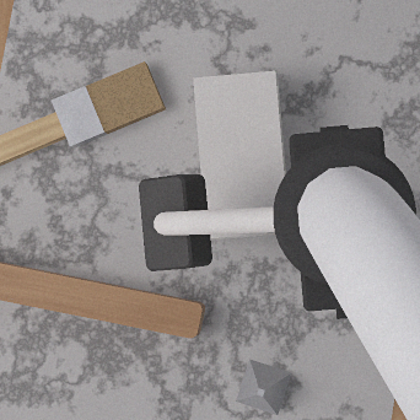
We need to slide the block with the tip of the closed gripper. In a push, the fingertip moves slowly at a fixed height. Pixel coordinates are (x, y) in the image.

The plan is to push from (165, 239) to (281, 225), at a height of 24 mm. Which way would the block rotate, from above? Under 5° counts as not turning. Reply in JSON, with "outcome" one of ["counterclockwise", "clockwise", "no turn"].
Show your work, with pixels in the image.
In the image, it goes mostly right.
The center of mass is at (243, 157).
The push's line passes below the center of mass.
Pushing right, below the center of mass, turns it counterclockwise.
Answer: {"outcome": "counterclockwise"}
